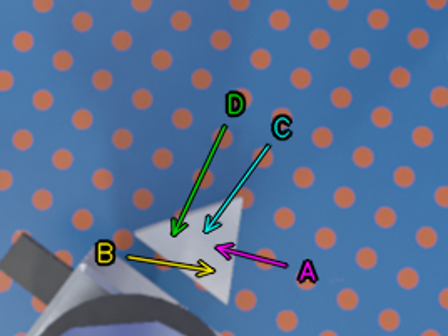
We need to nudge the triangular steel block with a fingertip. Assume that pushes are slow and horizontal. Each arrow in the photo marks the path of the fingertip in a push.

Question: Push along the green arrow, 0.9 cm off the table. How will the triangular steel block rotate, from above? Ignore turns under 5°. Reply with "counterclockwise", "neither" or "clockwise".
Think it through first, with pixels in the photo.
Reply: The push goes from (224, 126) to (173, 234).
In the photo, it goes mostly down.
The center of mass is at (198, 243).
The push's line passes left of the center of mass.
Pushing down, left of the center of mass, turns it counterclockwise.
Answer: counterclockwise
